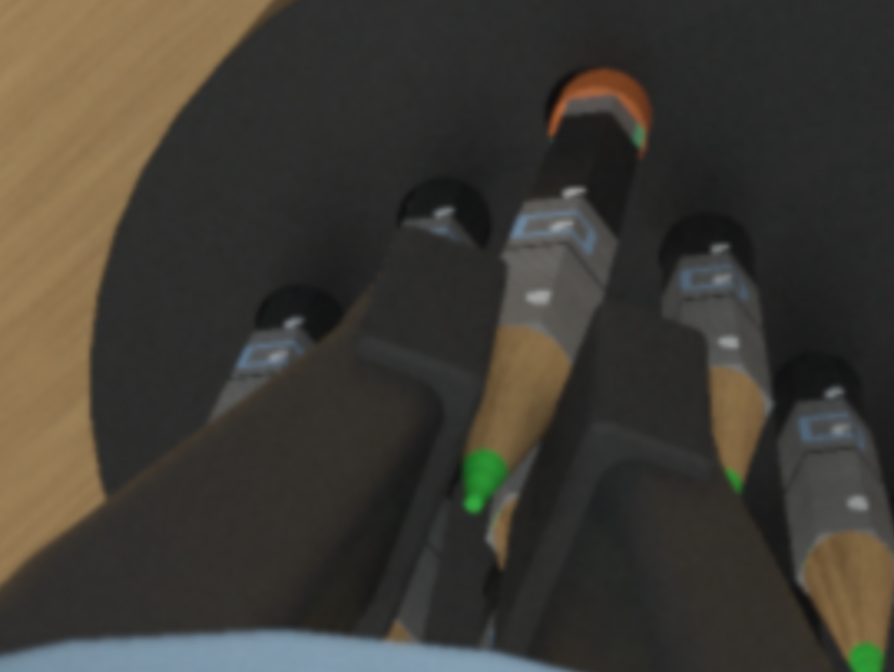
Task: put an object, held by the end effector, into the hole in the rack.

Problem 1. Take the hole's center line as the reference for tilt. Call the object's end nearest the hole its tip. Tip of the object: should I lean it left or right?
Left.
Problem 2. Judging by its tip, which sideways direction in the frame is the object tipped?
Right
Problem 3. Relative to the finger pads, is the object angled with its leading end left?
No
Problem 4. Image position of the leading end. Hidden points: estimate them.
(605, 112)
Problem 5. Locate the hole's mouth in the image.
(592, 113)
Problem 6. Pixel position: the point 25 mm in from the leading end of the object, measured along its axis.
(583, 179)
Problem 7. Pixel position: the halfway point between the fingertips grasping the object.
(509, 395)
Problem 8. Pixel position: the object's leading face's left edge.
(568, 108)
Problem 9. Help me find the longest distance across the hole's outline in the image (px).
97
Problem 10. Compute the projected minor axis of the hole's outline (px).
92
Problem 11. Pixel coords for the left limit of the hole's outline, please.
(544, 109)
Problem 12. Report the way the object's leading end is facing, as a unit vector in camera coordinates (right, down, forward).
[0.08, -0.29, 0.95]
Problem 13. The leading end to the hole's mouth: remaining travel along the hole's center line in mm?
1.3 mm
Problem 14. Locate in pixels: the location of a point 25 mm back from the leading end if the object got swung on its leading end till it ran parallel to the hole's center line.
(599, 181)
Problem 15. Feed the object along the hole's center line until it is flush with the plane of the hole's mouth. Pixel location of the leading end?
(605, 109)
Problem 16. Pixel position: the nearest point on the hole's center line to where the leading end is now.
(592, 116)
